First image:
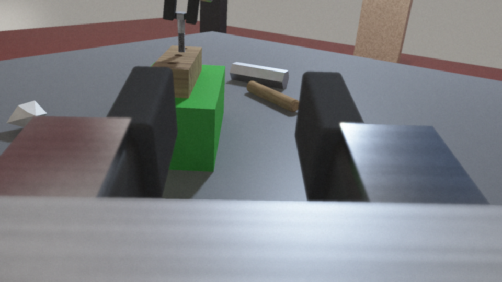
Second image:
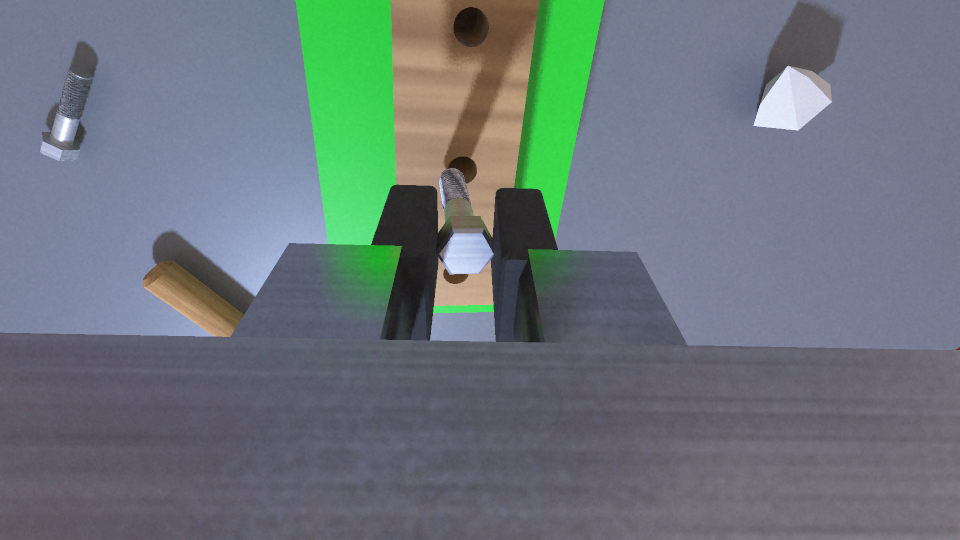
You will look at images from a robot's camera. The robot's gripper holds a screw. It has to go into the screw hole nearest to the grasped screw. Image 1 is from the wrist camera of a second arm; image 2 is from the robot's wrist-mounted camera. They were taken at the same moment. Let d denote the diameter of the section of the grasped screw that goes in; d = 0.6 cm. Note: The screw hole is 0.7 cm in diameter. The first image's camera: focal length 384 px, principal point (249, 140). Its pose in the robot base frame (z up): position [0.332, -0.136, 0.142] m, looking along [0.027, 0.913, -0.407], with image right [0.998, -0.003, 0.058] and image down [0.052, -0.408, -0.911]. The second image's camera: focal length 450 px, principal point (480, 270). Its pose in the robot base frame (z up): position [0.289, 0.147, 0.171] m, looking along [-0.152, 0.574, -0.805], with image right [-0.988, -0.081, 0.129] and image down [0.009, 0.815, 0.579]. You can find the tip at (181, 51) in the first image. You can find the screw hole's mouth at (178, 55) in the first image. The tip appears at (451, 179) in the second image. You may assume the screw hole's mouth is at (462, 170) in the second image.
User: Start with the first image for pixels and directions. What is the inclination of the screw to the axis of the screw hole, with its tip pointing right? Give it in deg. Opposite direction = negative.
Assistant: 0

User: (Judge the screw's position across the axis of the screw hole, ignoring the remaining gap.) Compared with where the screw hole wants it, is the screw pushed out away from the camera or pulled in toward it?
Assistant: Pushed out

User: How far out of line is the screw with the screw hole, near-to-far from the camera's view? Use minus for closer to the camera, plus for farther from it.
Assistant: +1 mm

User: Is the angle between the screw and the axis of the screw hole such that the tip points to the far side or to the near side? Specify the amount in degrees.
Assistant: Far side, 1°
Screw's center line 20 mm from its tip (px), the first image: (181, 27)
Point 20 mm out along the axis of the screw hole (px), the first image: (177, 30)
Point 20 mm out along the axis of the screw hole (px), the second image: (472, 211)
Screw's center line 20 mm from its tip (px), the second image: (460, 221)
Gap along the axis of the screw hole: 3 mm
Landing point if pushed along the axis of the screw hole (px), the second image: (450, 174)
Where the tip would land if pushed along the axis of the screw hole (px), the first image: (181, 55)
